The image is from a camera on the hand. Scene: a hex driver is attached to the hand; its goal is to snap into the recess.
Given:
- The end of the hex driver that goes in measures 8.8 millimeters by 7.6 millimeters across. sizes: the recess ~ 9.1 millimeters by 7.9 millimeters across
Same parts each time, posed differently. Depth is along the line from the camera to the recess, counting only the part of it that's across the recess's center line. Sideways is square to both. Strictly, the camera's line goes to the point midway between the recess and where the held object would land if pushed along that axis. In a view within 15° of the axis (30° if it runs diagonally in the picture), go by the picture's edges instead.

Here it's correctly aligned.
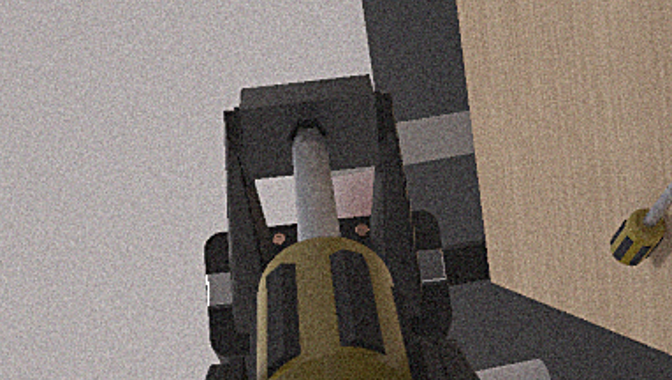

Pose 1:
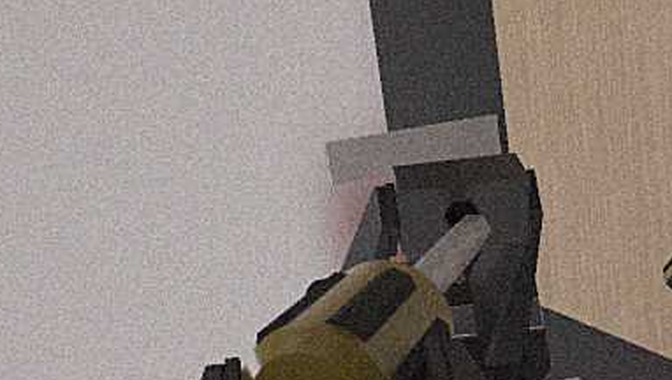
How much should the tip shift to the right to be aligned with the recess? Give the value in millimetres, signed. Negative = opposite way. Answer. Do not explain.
-1.7
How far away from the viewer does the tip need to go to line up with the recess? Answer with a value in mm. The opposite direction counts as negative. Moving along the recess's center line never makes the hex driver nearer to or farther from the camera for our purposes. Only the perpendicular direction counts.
1.1
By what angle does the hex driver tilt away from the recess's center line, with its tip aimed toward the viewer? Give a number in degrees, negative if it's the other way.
-22
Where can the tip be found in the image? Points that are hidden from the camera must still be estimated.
(474, 229)
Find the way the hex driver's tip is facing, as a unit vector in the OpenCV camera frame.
[0.38, -0.33, 0.87]

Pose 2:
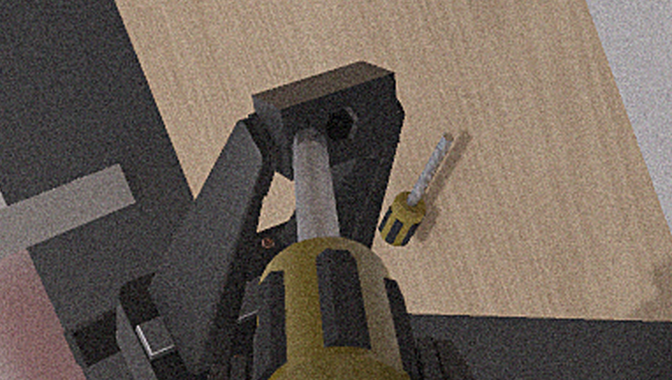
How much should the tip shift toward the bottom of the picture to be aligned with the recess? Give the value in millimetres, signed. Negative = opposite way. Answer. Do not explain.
-7.3
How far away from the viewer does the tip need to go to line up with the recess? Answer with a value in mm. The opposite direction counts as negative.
8.2
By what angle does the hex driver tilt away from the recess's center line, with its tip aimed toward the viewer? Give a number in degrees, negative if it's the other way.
-22
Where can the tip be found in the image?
(308, 142)
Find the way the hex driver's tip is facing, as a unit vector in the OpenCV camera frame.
[-0.04, -0.55, 0.84]

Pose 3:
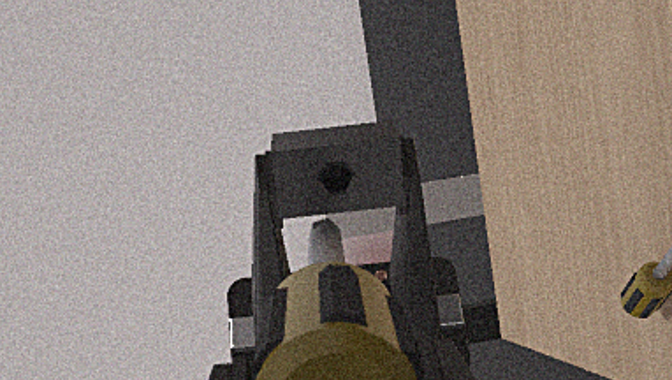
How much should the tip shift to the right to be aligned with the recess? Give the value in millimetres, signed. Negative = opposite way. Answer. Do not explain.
5.4
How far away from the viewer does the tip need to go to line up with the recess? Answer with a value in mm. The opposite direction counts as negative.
-11.0
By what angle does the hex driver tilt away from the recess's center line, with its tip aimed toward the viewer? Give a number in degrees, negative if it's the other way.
-10
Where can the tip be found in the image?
(324, 232)
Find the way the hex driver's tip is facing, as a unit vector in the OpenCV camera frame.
[0.00, -0.32, 0.95]

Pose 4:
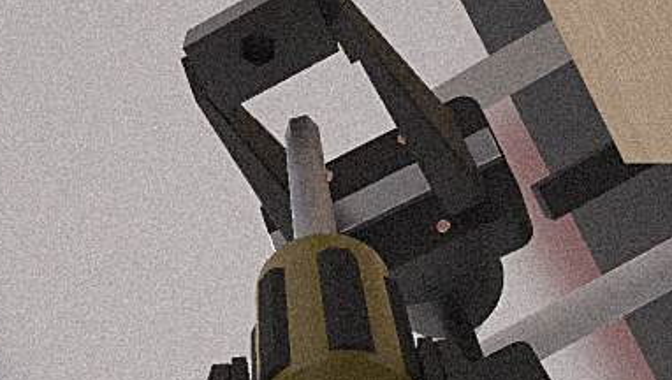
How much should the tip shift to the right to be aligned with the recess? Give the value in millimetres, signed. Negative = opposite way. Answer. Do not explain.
-10.0
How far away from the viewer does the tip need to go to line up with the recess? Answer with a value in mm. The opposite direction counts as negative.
-17.3
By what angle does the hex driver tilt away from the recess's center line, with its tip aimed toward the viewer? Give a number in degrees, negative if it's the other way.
2
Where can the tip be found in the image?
(301, 129)
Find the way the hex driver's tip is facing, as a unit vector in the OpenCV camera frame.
[-0.06, -0.57, 0.82]

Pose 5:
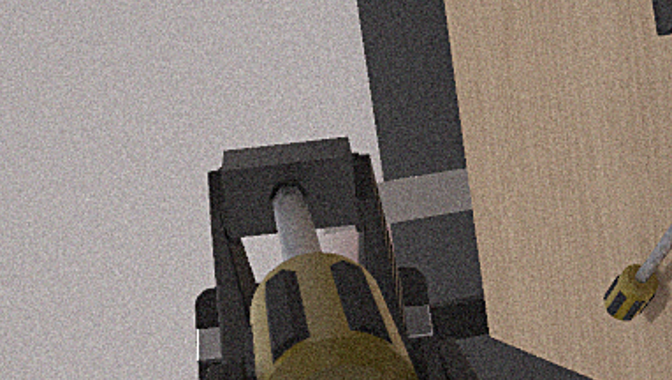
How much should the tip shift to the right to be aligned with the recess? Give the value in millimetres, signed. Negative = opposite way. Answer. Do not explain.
0.0
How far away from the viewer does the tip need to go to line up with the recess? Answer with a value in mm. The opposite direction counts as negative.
0.1
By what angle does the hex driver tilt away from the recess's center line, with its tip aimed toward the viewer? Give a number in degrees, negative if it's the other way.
-5
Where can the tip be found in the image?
(288, 200)
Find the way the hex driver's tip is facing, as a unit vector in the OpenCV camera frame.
[-0.09, -0.41, 0.91]

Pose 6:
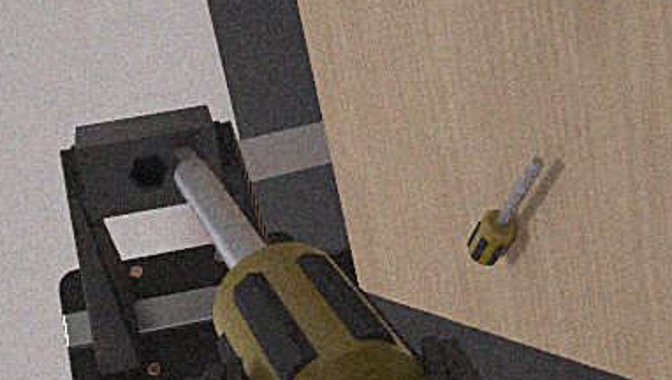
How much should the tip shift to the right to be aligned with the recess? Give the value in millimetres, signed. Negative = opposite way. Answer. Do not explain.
-8.5
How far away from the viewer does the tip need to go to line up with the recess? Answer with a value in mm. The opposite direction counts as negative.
2.2
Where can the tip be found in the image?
(182, 160)
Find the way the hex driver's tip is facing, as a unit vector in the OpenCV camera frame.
[-0.35, -0.49, 0.80]

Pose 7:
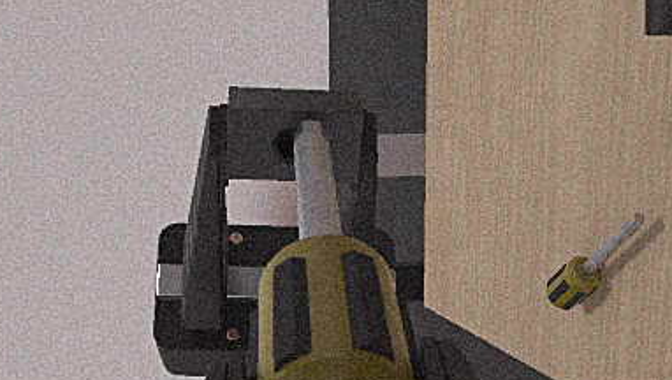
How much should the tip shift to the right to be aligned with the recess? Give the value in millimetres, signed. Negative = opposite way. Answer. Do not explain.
-5.0
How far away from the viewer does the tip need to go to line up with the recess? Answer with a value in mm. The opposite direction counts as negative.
3.4
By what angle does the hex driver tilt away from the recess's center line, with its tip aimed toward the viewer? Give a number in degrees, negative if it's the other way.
1
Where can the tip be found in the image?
(310, 134)
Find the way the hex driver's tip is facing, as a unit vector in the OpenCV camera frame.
[-0.04, -0.56, 0.83]
